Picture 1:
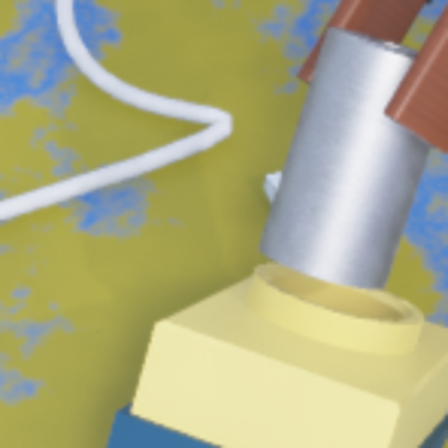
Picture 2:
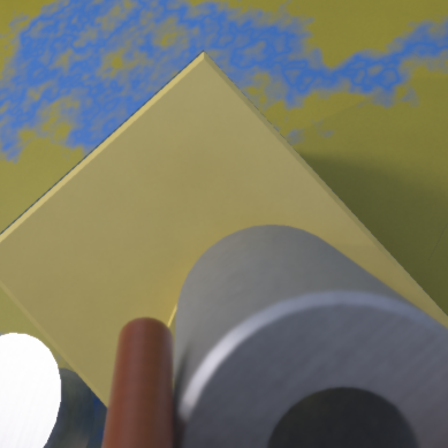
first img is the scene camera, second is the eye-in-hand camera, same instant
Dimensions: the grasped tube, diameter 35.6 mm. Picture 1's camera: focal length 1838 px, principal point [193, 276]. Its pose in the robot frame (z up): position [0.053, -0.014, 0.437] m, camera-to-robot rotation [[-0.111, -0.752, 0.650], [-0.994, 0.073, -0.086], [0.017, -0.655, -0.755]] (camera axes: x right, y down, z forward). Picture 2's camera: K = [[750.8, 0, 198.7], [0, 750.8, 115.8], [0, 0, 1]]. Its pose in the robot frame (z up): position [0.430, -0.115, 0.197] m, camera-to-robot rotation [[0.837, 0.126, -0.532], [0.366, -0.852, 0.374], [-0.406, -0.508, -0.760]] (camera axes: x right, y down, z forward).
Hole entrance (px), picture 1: [339, 293]
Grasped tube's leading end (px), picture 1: [321, 266]
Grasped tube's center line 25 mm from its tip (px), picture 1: [350, 179]
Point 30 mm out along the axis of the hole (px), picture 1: [370, 189]
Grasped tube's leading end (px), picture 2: [271, 320]
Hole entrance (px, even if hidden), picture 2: [285, 369]
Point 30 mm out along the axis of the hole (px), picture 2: [309, 421]
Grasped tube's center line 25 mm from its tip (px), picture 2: [291, 360]
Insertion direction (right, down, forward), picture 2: [-0.01, 0.07, 1.00]
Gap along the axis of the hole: 7.6 mm
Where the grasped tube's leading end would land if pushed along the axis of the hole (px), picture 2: [267, 313]
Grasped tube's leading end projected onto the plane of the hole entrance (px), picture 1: [313, 293]
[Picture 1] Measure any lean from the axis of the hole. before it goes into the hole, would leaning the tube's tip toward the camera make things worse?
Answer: yes
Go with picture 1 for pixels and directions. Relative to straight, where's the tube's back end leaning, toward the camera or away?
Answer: It's leaning away from the camera.
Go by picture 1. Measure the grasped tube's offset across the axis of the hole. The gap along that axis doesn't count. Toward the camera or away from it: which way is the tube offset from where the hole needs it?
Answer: Toward
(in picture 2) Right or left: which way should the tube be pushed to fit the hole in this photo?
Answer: It should be pushed to the right.
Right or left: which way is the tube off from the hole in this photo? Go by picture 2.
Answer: It's off to the left.
